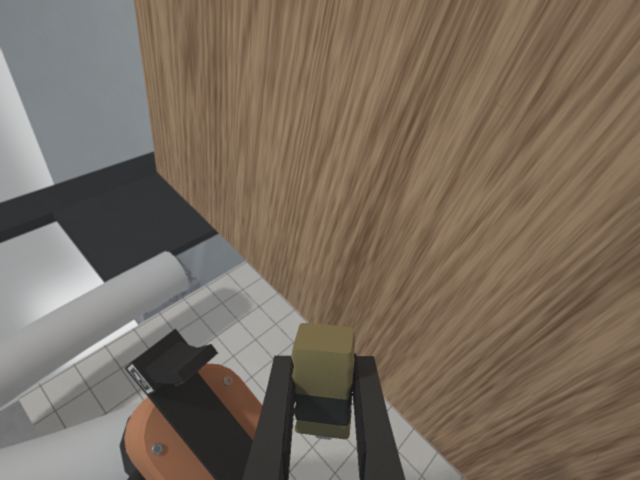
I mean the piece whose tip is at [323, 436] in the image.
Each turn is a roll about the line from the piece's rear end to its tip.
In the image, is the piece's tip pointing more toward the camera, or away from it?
Away
